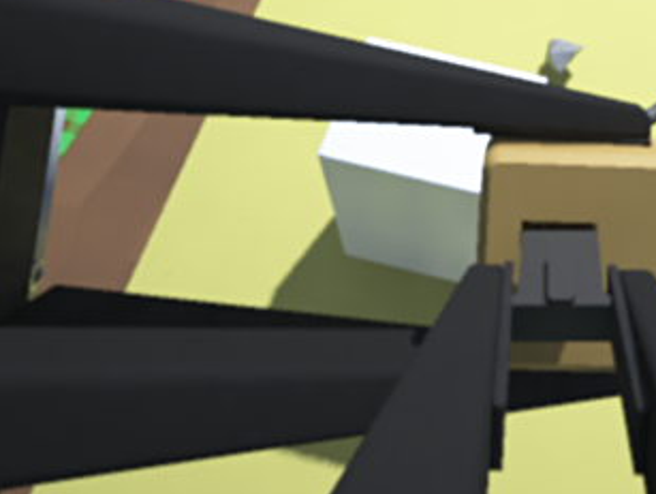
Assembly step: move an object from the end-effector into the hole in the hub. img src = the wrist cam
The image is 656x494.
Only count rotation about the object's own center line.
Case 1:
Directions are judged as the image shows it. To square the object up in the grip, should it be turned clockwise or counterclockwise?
clockwise

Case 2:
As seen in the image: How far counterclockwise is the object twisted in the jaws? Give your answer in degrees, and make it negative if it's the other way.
3
